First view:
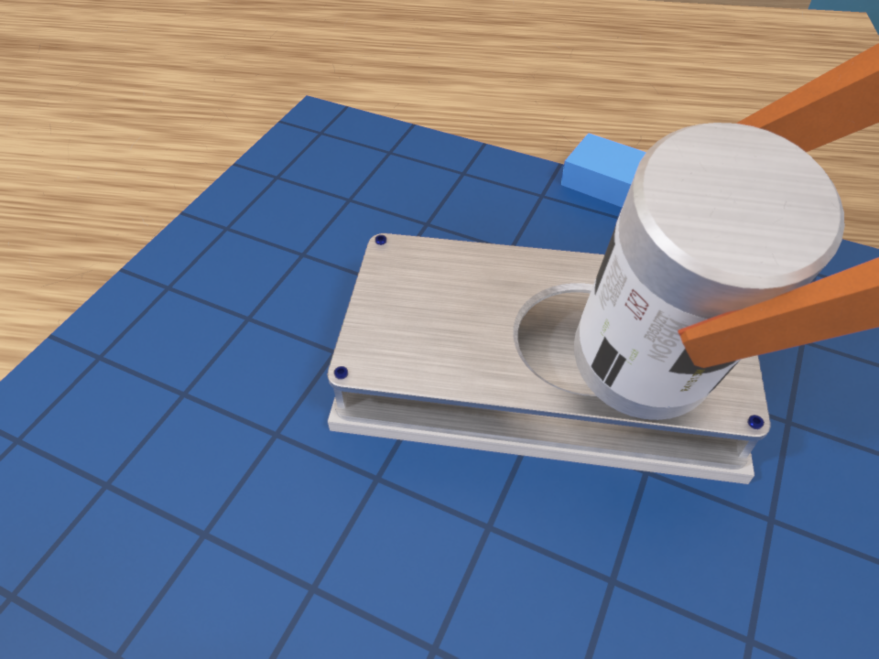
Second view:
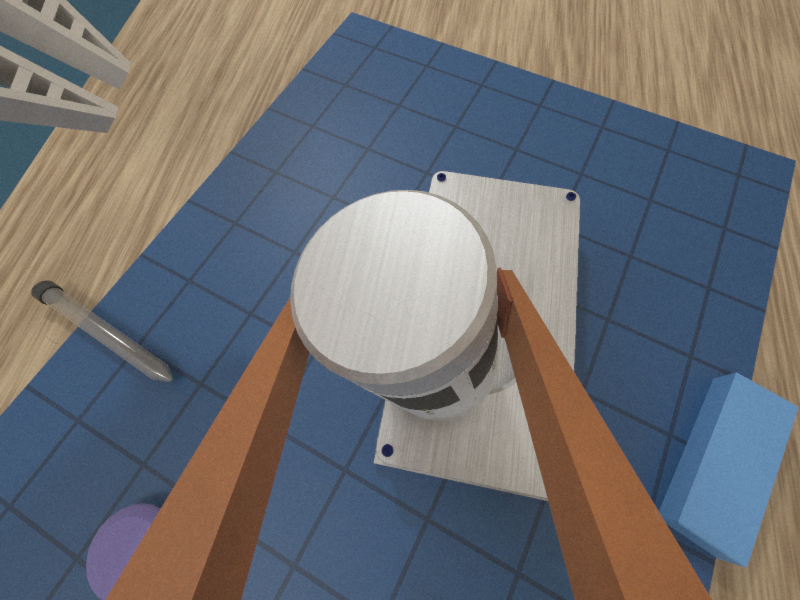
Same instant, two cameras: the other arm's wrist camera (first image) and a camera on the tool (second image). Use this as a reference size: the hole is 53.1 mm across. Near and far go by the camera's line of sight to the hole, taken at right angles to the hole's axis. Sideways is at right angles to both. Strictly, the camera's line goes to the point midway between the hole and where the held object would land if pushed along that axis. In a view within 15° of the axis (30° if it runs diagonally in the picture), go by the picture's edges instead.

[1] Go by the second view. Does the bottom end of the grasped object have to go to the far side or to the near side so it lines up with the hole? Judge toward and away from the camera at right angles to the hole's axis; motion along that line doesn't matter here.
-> Far side
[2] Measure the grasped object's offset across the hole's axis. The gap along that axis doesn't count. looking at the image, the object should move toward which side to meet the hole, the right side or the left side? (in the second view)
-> the right side
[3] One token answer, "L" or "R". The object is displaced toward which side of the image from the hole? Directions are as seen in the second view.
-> L
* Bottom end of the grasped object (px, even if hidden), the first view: (643, 354)
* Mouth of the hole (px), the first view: (585, 335)
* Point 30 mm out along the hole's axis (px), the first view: (598, 283)
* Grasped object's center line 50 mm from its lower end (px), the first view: (687, 282)
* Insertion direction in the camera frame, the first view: [0.01, 0.64, 0.77]
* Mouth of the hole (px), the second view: (476, 335)
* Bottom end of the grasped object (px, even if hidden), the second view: (439, 361)
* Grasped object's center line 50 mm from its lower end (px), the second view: (418, 327)
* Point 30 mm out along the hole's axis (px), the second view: (487, 314)
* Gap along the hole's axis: 12.1 mm
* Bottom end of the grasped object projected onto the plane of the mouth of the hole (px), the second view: (437, 367)
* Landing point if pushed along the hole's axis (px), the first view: (636, 374)
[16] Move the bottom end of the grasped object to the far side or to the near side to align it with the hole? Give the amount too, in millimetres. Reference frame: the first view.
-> Far side, 11.4 mm
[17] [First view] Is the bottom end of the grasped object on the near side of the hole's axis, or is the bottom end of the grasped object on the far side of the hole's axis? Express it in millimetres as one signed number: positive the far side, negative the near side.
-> -11.4
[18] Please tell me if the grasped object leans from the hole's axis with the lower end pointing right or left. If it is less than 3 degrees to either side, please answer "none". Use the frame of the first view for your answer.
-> Left
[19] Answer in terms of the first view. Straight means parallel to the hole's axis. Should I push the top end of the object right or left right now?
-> Left
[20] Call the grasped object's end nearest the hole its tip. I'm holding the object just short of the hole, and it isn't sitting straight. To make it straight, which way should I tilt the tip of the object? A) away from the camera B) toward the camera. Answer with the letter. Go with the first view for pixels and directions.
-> B
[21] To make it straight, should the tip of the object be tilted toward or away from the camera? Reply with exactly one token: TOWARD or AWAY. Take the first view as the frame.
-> TOWARD
